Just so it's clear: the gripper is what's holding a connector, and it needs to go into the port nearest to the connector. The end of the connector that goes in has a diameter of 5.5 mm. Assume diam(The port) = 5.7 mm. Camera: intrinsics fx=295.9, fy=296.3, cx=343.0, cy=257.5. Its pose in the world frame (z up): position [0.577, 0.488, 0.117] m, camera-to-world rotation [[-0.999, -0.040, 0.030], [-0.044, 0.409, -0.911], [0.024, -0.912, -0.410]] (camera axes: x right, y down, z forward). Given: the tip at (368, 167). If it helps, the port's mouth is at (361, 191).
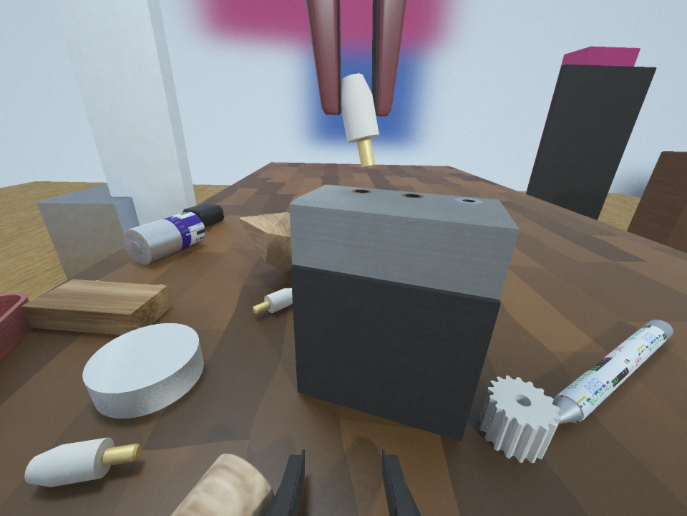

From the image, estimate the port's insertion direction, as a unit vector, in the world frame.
[0.00, 0.00, -1.00]

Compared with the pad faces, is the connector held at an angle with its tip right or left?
right

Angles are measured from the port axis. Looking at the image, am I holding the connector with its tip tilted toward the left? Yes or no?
No

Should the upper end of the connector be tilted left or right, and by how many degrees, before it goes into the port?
Right, 14 degrees

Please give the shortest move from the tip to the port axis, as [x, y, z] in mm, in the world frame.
[2.4, 3.1, 0.0]

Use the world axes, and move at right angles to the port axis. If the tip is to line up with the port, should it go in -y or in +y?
+y

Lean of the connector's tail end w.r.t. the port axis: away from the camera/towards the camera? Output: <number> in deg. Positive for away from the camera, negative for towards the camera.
+8

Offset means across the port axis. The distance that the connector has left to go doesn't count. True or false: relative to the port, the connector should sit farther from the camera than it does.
False

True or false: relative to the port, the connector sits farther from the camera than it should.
True
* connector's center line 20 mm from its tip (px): (358, 113)
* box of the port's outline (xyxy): [354, 189, 368, 192]
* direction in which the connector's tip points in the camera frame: [0.21, 0.94, 0.25]
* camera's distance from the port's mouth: 12.1 cm
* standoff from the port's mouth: 8.6 mm
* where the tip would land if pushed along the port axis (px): (367, 189)
